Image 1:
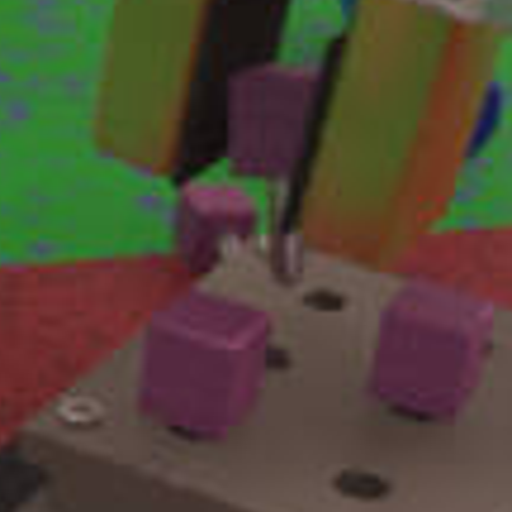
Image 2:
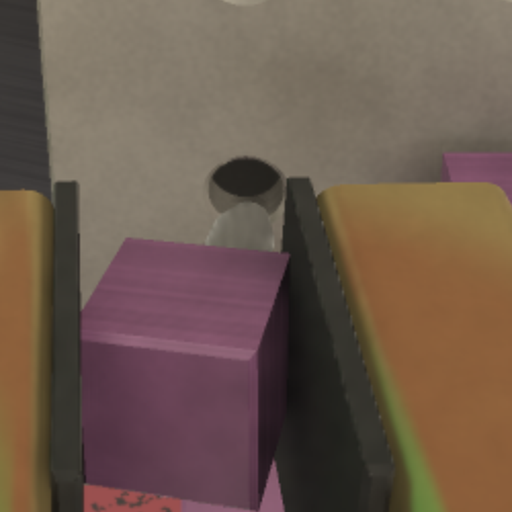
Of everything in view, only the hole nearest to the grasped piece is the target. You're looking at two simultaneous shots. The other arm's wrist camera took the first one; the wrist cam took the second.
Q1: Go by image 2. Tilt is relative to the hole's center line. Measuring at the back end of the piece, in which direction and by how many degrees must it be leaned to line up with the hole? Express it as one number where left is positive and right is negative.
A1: -11.3°
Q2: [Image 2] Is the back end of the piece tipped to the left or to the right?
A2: left
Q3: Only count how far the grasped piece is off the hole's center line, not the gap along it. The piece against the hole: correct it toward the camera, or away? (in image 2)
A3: away
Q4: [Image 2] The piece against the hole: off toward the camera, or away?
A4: toward the camera
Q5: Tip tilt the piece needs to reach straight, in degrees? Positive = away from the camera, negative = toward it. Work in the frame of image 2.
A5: -6.3°
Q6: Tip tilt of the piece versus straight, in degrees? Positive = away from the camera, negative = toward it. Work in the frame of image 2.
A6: +6.3°
